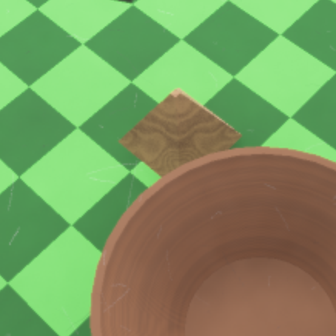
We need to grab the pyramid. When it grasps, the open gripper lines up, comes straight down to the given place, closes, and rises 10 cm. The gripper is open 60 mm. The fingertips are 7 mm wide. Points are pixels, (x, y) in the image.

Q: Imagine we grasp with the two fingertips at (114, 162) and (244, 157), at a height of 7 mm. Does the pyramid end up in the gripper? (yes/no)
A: no
